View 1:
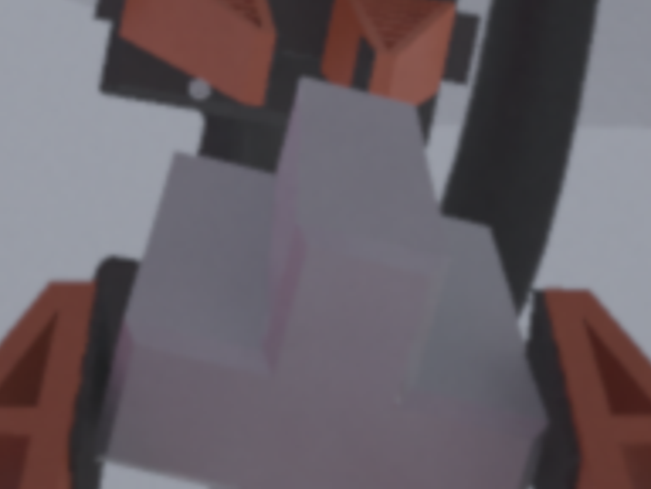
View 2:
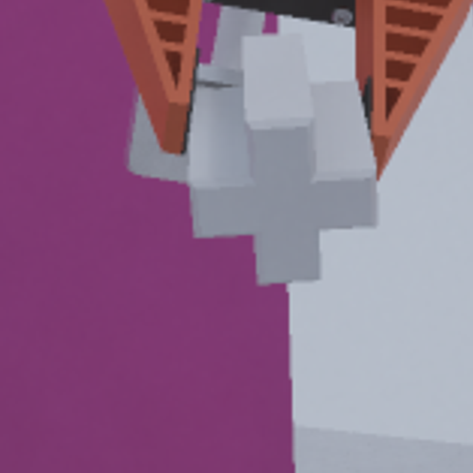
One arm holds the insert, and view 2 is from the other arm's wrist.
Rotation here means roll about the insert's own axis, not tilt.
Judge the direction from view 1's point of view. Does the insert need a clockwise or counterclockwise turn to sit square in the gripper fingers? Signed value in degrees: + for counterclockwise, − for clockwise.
13
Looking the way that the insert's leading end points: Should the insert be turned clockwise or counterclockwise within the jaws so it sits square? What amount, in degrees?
counterclockwise, 13°
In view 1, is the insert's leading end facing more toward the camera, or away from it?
away
